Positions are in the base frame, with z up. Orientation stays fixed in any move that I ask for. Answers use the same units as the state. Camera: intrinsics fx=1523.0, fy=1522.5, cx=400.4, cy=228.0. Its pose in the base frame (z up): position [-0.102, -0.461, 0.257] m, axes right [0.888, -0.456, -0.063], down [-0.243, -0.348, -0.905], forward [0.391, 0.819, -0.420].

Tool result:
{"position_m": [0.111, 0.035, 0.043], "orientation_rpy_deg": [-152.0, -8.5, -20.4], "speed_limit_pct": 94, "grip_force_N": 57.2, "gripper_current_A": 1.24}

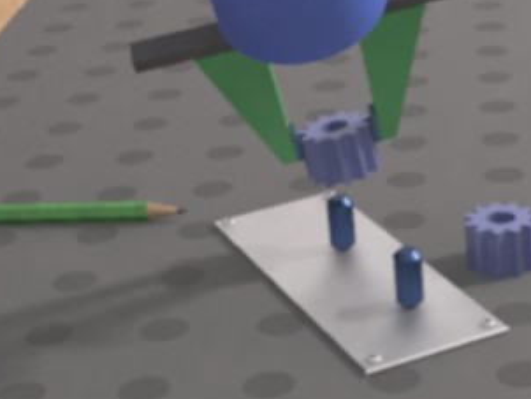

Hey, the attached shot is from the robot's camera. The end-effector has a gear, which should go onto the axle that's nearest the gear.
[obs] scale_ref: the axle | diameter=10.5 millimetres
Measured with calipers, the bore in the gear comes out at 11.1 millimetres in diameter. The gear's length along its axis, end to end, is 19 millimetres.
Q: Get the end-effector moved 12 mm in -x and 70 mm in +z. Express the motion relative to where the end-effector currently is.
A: [-0.012, 0.000, 0.070]
